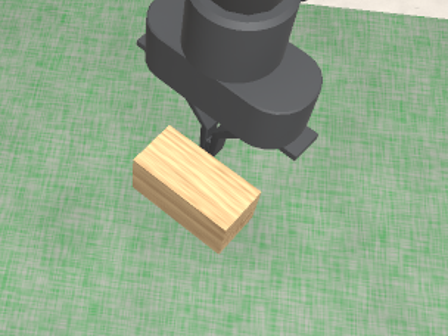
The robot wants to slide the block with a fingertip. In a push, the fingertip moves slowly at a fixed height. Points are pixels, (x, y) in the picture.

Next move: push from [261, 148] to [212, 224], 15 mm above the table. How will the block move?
It slides, and turns clockwise by about 40° (seen from above).
